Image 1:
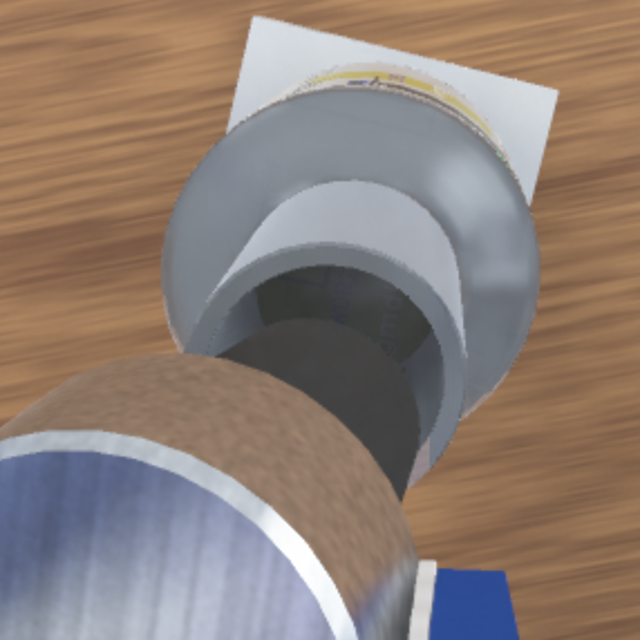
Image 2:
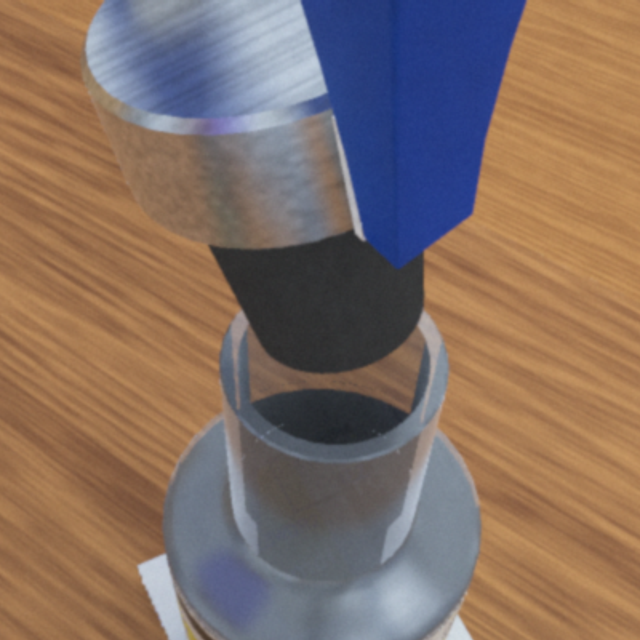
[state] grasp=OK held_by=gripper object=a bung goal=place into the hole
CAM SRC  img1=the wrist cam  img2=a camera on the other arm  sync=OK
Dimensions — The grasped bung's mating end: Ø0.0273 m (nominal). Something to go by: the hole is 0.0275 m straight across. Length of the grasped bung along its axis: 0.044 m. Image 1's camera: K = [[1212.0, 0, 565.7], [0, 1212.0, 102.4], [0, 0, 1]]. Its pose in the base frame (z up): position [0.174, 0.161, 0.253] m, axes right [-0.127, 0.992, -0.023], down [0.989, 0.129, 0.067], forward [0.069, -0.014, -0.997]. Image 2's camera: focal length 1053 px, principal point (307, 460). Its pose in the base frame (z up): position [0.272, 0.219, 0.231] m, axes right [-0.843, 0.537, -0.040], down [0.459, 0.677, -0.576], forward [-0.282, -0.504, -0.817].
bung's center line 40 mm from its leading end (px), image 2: (268, 34)
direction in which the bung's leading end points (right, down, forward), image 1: [0.14, -0.18, 0.97]

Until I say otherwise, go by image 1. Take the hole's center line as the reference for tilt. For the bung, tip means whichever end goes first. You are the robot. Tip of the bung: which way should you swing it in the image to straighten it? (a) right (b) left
b
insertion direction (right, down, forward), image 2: [-0.02, 0.47, 0.88]

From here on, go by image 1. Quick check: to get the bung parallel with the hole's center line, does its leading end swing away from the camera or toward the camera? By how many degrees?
away, 8.4°

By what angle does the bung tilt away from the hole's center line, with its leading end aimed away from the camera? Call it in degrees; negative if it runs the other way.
-8.4
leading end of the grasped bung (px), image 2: (338, 307)
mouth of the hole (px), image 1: (325, 382)
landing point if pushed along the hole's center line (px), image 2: (334, 360)
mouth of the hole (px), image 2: (334, 360)
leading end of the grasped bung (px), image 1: (315, 421)
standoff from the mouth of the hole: 1.3 cm
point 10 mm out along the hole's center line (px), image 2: (337, 318)

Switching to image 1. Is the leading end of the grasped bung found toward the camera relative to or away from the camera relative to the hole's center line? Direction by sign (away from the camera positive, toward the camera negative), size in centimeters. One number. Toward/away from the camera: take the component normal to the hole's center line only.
0.0
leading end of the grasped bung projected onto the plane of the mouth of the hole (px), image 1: (325, 382)

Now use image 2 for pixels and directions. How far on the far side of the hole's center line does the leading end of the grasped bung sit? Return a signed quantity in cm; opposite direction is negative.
0.0
